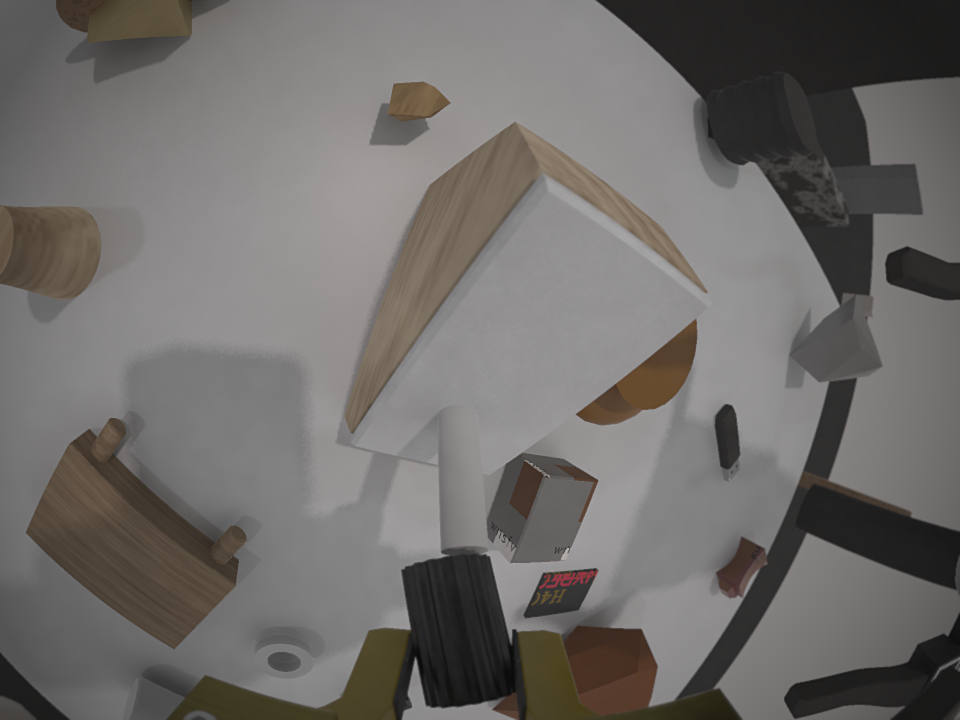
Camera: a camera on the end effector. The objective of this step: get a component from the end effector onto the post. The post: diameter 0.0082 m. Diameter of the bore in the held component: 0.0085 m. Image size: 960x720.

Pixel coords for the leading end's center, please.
[445, 565]
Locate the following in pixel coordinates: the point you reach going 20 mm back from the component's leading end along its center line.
[469, 678]
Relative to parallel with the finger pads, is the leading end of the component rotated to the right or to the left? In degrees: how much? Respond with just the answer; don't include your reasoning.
left, 12°
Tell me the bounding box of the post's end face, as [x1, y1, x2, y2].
[440, 546, 488, 556]
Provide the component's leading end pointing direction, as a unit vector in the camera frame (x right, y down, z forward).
[-0.20, -0.75, 0.63]
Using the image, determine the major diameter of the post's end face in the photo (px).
48 px
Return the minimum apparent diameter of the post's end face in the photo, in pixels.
10 px
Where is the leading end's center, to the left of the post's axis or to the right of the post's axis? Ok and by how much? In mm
left, 3 mm
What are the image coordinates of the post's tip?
[464, 551]
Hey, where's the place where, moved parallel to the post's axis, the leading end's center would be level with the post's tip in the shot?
[445, 552]
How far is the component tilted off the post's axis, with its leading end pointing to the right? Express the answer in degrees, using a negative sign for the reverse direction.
-8
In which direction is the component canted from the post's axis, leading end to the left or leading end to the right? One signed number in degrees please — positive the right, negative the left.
-8
